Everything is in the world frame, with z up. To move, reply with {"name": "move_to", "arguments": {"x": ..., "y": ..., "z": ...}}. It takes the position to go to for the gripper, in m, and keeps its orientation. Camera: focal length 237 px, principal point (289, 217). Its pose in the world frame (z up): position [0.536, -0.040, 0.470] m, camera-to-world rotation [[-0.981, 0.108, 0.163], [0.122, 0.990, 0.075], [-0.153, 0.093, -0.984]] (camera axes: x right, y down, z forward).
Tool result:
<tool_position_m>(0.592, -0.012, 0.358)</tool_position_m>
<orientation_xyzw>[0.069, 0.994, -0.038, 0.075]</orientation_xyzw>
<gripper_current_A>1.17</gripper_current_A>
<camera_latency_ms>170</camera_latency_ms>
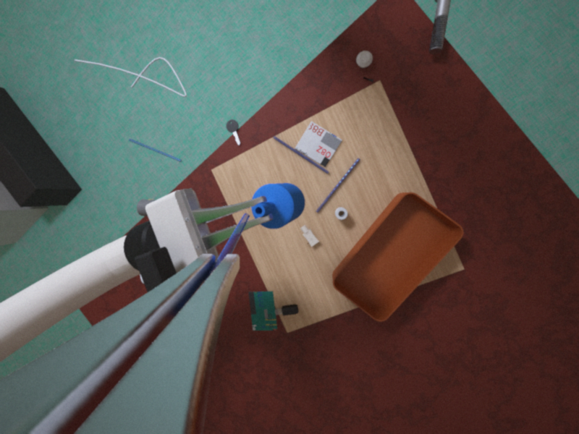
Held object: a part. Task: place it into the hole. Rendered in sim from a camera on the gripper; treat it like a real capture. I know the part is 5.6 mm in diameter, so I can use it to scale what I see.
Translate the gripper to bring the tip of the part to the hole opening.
{"name": "move_to", "arguments": {"x": 0.588, "y": -0.015, "z": 0.332}}
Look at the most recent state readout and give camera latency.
170 ms
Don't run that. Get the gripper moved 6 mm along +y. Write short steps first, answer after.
Now at (0.592, -0.012, 0.358)
Move by (0.000, 0.006, 0.000)
x: 0.592 + 0.000 = 0.592
y: -0.012 + 0.006 = -0.006
z: 0.358 + 0.000 = 0.358
=> {"name": "move_to", "arguments": {"x": 0.592, "y": -0.006, "z": 0.358}}
